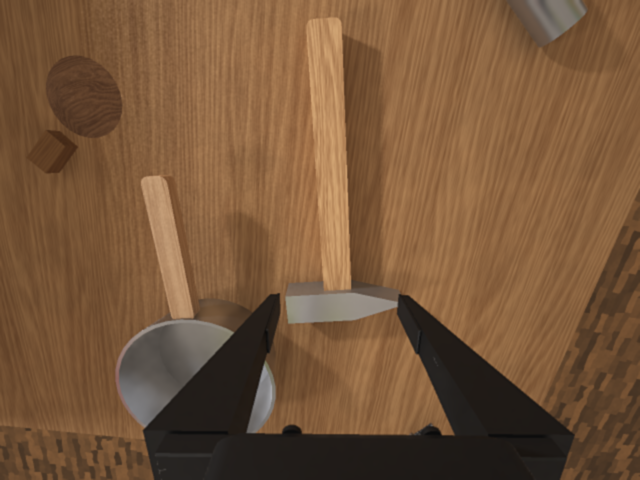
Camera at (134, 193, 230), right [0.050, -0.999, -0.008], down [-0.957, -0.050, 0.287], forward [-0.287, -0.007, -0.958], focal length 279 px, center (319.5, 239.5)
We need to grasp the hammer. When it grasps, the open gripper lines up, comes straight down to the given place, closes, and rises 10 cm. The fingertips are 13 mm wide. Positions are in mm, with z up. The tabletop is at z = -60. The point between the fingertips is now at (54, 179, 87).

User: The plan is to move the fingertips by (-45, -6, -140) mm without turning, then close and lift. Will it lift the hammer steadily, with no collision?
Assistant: Yes

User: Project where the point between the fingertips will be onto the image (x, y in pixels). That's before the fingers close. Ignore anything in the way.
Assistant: (334, 276)
